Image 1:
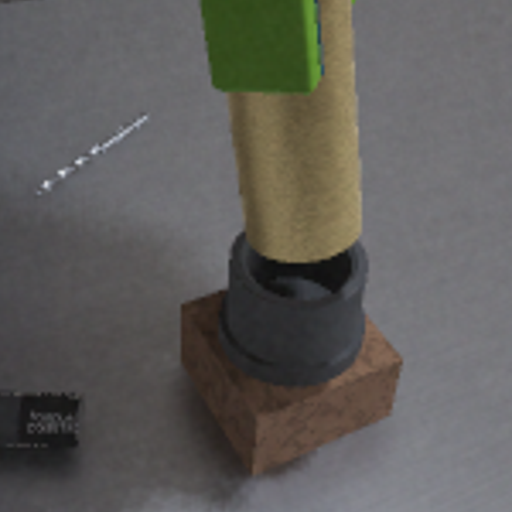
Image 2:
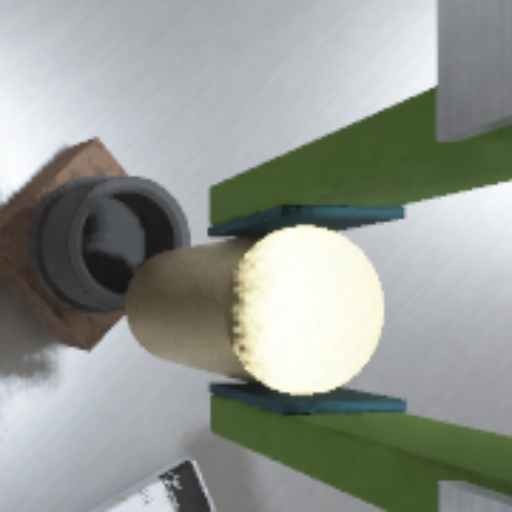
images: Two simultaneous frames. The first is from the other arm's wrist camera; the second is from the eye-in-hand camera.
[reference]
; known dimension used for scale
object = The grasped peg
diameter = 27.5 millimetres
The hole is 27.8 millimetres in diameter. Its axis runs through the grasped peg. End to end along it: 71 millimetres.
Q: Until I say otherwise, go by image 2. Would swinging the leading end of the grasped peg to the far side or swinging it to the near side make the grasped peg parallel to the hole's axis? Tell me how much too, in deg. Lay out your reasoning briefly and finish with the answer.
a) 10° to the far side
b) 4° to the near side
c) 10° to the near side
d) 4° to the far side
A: Leading end at (179, 305)
50 mm back along its center line: (257, 308)
If it were straight, that would be at (300, 319)
The difference has a component of 41.2 px to the near side
At about 4.58 px/mm, that's 41.2 / 4.58 = 9.0 mm
Its back end leans asin(9.0 / 50) = 10° that way, so its leading end points to the far side
Answer: c

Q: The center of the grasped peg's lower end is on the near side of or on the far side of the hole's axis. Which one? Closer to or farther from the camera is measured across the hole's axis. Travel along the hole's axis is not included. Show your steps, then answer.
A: Image 2: leading end at (179, 305), hole at (130, 243)
Image 1: leading end at (303, 225), hole at (299, 257)
Let g be the gap along the axis, d the offset away from image 2's camera, and s the offset downward in image 2
s ≈ 15.3 mm
In image 2 it looks 11.4 mm out along the axis: 0.4 g + 0.91 d - 0.07 s = 11.4
In image 1 it looks 7.5 mm out along the axis: 0.74 g - 0.12 d - 0.67 s = 7.5
Solving: g = 24.5 mm, d = 3.0 mm
Answer: far side

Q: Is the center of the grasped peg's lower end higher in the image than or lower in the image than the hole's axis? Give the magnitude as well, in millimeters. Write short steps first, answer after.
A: Leading end at (179, 305), hole at (130, 243)
Gap along the axis ≈ 24.6 mm
Pushed straight in, it lands at (138, 301)
Its miss has a component of 57.1 px toward the bottom of the picture
Scale that way ≈ 3.72 px/mm
Offset = 57.1 / 3.72 = 15.3 mm
Answer: 15.3 mm lower
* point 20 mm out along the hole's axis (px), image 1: (306, 198)
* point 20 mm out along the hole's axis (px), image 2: (163, 242)
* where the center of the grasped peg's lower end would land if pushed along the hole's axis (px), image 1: (294, 300)

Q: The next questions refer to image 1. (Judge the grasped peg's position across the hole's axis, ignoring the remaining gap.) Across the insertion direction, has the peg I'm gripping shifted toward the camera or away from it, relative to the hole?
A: It has shifted toward the camera.

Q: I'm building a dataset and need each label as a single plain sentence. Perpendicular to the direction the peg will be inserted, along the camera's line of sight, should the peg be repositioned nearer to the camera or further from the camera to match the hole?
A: It should be repositioned further from the camera.
